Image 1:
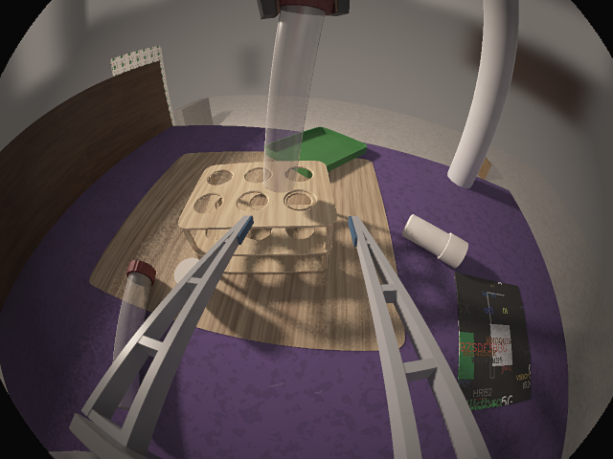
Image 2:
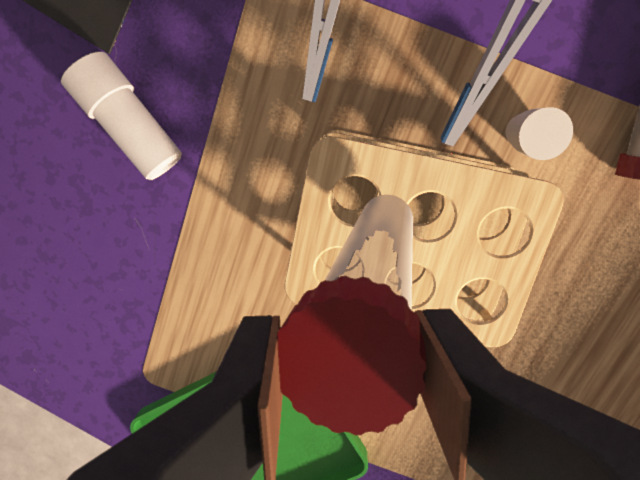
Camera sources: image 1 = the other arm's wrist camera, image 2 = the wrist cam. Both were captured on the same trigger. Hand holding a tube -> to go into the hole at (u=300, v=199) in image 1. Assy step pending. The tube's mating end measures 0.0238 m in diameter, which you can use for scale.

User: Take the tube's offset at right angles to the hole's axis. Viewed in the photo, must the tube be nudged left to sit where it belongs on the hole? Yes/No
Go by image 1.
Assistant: No
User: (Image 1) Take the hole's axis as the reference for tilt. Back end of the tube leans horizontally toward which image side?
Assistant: Right
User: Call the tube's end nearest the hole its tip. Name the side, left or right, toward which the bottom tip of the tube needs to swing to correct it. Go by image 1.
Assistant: right
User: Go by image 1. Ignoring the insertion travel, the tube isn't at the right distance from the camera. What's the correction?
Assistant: Bring it closer to the camera.
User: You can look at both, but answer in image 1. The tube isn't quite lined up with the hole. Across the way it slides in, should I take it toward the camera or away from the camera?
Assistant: toward
